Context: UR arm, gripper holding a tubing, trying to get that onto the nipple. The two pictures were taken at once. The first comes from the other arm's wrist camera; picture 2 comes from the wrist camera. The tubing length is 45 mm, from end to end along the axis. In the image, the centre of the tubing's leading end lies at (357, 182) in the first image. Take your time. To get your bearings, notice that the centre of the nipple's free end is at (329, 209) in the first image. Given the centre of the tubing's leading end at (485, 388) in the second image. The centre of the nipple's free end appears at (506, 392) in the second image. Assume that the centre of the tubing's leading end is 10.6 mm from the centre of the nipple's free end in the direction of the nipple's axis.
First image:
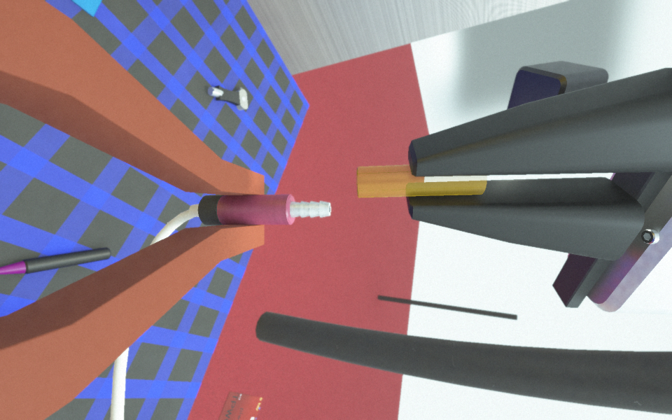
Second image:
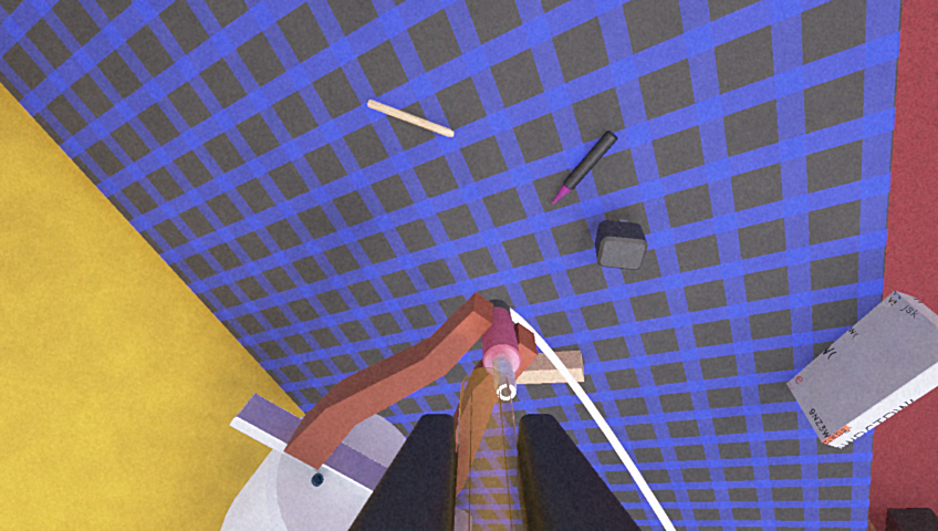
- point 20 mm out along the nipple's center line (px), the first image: (382, 208)
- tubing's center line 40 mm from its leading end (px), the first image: (466, 178)
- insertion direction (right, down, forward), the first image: [-0.99, 0.01, 0.14]
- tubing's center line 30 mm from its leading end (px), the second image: (489, 499)
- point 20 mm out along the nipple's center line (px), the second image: (514, 448)
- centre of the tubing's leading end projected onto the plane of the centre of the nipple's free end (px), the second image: (483, 363)
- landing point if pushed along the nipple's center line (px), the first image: (330, 182)
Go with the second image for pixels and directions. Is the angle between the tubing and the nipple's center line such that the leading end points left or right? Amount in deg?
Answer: right, 0.8°
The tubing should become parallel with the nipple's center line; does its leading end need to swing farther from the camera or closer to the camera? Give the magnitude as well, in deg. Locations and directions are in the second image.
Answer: 0.0°
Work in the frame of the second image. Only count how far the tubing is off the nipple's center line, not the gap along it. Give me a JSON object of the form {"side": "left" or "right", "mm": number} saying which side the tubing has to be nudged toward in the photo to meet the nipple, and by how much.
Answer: {"side": "right", "mm": 5.2}
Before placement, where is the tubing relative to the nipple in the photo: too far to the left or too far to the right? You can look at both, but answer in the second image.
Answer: It's too far to the left.
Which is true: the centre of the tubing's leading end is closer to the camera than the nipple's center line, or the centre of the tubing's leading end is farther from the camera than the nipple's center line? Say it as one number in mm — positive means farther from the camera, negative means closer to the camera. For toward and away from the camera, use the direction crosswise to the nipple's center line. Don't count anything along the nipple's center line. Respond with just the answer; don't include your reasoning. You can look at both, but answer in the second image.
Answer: -9.6
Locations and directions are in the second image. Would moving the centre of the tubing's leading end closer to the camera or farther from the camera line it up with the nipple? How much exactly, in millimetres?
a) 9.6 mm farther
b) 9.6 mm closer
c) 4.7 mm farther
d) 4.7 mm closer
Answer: a
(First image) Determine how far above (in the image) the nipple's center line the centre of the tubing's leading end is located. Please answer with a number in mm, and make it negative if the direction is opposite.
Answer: 10.2
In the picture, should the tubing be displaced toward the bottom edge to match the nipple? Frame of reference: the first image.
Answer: Yes
